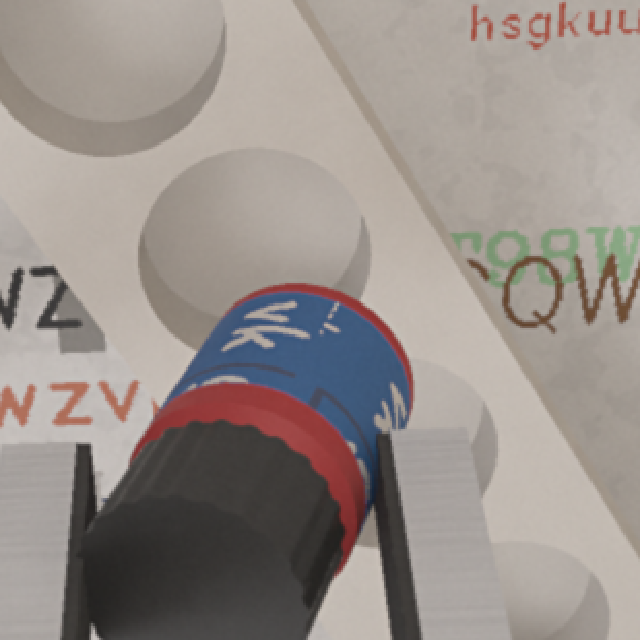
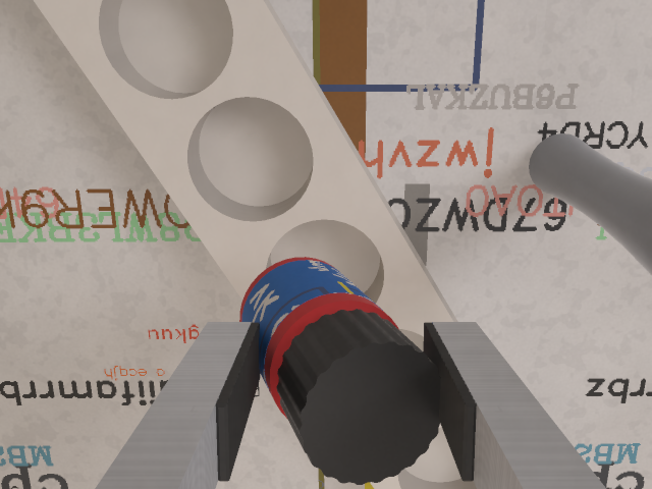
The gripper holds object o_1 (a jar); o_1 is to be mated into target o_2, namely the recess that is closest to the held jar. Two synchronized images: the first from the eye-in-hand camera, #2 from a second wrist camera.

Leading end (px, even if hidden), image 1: (313, 370)
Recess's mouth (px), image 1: (254, 260)
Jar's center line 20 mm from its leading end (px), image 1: (256, 475)
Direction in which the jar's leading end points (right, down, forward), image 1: [0.31, -0.52, 0.79]
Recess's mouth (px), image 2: (324, 276)
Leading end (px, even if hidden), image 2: (295, 309)
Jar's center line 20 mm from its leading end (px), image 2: (328, 353)
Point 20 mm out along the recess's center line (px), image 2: (323, 314)
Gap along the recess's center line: 23.4 mm
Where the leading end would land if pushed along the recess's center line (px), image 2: (300, 265)
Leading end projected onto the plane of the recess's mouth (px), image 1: (301, 279)
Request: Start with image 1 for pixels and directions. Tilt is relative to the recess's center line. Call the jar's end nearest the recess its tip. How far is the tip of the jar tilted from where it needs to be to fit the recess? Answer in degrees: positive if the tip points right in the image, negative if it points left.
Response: +18°
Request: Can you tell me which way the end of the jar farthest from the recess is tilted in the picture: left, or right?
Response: Left
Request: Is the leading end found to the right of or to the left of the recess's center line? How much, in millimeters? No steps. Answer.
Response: 5.0 mm right
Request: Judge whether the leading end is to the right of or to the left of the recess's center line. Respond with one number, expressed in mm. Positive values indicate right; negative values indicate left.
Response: 5.0
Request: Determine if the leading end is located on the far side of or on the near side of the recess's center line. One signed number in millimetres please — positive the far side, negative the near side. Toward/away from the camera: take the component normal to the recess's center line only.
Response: 3.0
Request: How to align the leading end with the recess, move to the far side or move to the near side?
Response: Near side
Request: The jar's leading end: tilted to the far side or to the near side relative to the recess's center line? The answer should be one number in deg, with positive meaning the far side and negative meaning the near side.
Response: -2
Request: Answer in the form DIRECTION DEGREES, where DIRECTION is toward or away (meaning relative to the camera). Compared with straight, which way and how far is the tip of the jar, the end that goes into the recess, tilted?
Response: toward 2
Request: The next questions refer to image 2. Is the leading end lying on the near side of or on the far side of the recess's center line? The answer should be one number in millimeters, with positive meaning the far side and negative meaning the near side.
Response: -2.1
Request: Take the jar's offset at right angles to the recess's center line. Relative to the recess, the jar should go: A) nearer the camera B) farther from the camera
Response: B
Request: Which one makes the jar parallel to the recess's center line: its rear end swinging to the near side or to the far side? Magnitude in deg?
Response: 5° to the far side
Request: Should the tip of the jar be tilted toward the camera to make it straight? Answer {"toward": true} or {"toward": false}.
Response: {"toward": true}
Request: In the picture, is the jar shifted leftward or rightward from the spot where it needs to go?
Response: It's shifted leftward.
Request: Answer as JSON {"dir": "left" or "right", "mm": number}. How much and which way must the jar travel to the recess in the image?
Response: {"dir": "right", "mm": 5.4}
